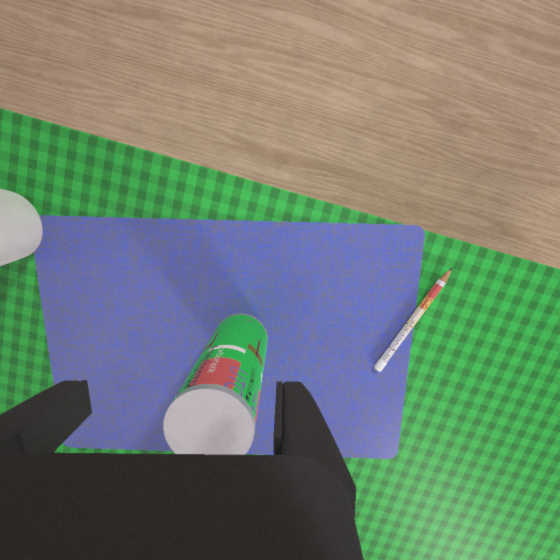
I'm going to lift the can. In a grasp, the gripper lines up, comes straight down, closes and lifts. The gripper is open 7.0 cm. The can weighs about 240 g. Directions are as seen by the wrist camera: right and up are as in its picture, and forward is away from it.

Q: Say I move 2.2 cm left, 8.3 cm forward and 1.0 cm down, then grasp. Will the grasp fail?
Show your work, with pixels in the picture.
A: Open fingertips: [137, 362] and [244, 362]
Their height above the table: 10.7 cm
Way in: clear.
The fingers overlap it by 2.7 cm from their tips.
They only catch its edge, so the first finger pushes it aside.
Answer: Yes.
